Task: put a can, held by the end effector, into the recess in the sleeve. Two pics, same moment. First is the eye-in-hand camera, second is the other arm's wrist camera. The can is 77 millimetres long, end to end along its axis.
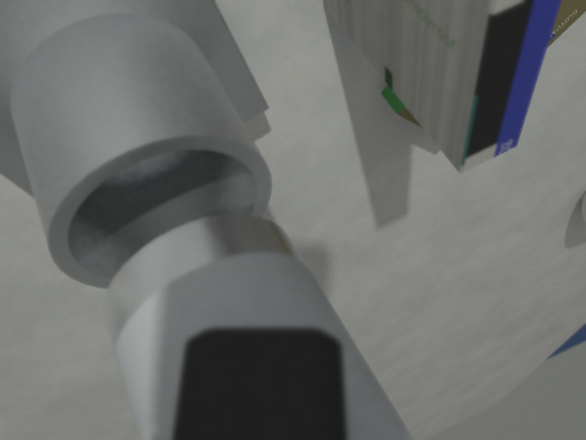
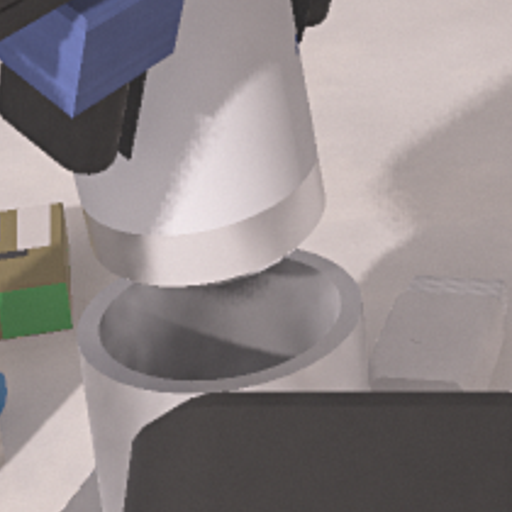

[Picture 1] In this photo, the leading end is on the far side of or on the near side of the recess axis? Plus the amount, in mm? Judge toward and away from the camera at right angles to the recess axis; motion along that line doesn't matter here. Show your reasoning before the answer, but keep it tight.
Picture 1: leading end at [200, 280], recess at [168, 220]
Picture 2: leading end at [210, 226], recess at [220, 313]
Let g be the gap along the axis, d the offset away from picture 1's camera, and s the offset to the right in picture 1
s ≈ 1.3 mm
In picture 1 it looks 13.5 mm out along the axis: 0.81 g + 0.59 d = 13.5
In picture 2 it looks 0.1 mm across the axis (right is positive): 0.65 d - 0.76 s = 0.1
Solving: g = 15.4 mm, d = 1.7 mm
Answer: 1.7 mm to the far side
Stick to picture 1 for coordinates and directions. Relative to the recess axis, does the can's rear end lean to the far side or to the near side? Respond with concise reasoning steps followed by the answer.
If it were straight, the can would be seen about 60° from end-on
It's seen about 54° from end-on
Its rear end leans 60 - 54 = 6° to the near side, so its leading end points to the far side
Answer: near side
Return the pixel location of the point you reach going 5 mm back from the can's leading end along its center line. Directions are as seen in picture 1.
[209, 299]
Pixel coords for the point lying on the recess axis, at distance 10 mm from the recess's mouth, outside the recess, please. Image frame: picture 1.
[184, 257]
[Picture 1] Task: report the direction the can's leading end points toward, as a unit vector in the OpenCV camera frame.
[-0.43, -0.67, 0.60]
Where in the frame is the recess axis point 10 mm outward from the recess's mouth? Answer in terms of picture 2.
[214, 261]
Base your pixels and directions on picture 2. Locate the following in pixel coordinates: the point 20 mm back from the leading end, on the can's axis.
[188, 123]
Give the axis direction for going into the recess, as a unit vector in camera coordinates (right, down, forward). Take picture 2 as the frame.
[0.06, 0.93, 0.35]
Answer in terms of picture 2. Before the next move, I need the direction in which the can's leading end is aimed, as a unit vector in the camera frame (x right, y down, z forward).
[0.12, 0.89, 0.43]
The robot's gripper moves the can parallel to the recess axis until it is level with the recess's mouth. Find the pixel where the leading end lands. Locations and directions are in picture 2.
[220, 307]
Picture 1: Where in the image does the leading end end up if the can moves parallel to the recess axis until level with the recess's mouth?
[175, 222]
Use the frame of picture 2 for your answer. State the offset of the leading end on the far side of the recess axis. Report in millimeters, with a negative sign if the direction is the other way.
2.0
